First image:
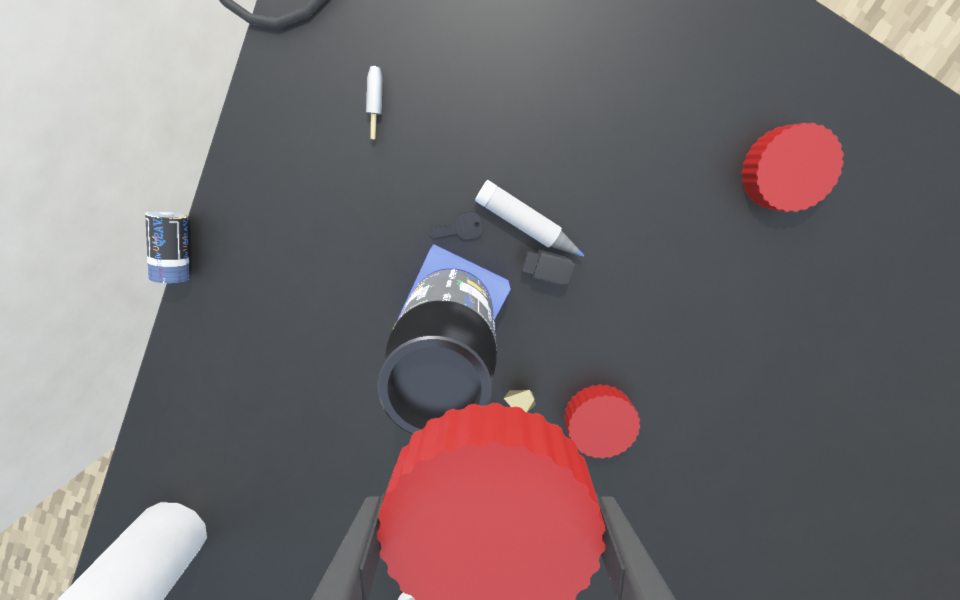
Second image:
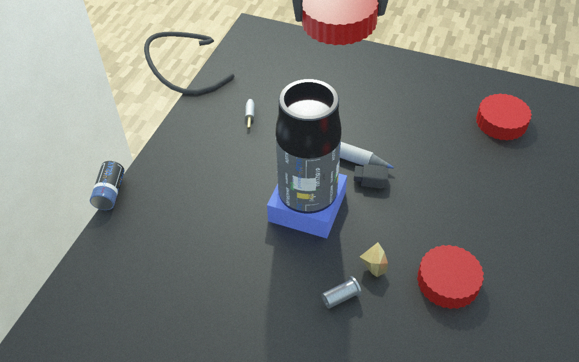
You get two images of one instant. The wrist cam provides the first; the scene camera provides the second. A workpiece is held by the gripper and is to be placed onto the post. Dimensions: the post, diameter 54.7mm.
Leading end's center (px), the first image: x=490, y=491
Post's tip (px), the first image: x=434, y=390
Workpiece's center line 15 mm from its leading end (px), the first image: x=490, y=529
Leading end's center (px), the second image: x=339, y=21
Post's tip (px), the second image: x=308, y=98
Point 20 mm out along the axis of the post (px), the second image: x=309, y=81
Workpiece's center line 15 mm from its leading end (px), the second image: x=339, y=6
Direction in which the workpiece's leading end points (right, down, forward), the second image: [0.05, 0.64, 0.77]
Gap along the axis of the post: 76 mm
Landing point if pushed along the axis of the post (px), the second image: x=335, y=92
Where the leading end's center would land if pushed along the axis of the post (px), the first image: x=487, y=379
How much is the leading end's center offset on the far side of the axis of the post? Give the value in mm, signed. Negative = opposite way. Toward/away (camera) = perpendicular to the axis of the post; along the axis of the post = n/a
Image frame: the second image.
+10
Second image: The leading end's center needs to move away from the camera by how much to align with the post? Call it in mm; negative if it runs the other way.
-10
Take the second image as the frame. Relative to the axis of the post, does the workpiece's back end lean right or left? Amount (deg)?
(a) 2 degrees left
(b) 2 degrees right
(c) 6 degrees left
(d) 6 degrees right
a
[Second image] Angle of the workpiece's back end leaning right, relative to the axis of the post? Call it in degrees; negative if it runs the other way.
-2
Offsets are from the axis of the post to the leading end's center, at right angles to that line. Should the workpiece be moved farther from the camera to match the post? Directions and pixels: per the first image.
Yes
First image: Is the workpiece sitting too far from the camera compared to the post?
No
